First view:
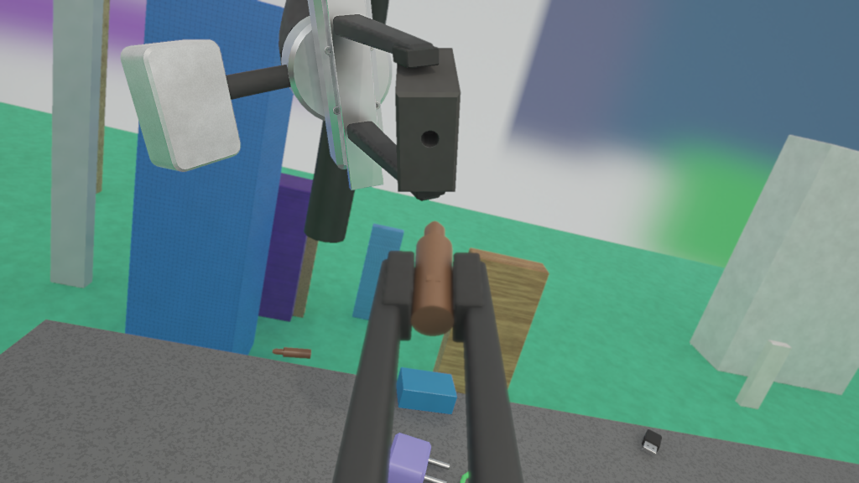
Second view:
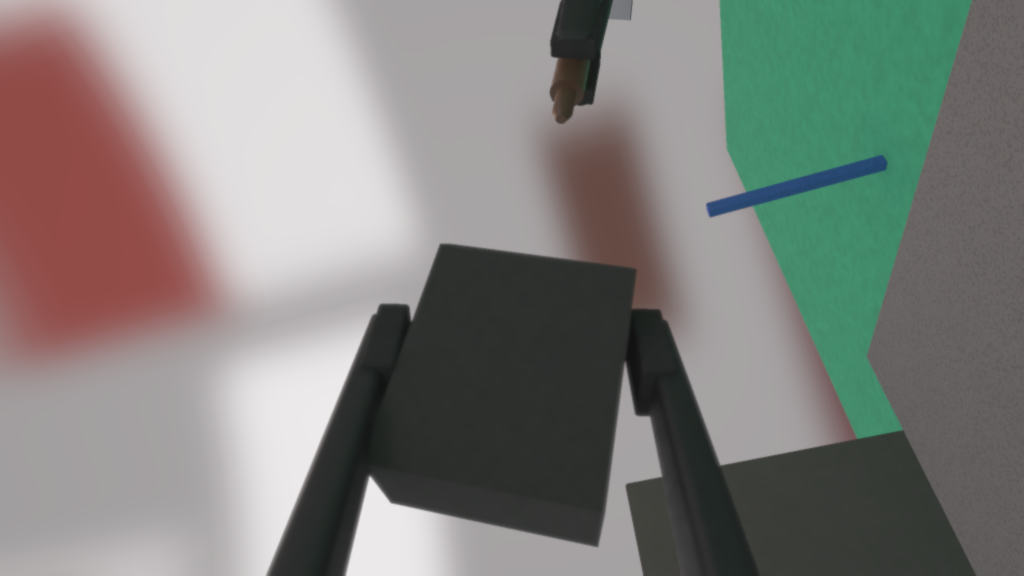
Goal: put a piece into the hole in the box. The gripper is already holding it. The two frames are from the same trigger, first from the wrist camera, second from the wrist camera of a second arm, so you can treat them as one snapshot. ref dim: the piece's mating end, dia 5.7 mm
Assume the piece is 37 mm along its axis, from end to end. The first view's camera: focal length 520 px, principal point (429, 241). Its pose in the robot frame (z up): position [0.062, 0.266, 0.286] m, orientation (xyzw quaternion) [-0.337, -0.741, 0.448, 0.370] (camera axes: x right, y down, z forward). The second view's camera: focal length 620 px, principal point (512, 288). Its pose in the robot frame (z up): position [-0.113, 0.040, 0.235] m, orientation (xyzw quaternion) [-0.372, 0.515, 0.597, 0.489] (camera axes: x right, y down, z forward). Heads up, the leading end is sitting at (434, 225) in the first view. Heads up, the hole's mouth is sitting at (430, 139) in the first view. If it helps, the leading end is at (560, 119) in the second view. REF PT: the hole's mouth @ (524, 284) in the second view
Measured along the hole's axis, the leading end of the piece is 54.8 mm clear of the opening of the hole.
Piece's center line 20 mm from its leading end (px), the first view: (433, 272)
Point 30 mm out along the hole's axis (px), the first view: (432, 182)
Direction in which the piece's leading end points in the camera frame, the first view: [0.02, -0.60, 0.80]
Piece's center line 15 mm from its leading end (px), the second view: (568, 82)
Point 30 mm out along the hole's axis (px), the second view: (549, 186)
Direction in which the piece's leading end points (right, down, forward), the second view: [-0.19, 0.83, -0.52]
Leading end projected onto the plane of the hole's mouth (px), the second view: (518, 282)
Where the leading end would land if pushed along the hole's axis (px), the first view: (429, 135)

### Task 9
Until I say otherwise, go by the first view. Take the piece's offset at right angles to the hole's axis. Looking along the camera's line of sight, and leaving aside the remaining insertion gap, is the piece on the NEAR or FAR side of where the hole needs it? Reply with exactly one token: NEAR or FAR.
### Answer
NEAR

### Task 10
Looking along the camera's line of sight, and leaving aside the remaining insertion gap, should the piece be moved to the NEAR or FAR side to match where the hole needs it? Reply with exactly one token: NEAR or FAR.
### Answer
FAR

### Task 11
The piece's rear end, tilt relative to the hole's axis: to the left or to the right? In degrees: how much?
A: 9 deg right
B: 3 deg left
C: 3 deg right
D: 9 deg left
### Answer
B

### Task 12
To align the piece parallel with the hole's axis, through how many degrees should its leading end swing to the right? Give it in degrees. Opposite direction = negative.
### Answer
-3

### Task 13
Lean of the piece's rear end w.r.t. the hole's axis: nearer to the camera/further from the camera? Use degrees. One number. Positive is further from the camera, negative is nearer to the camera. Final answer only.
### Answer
-1
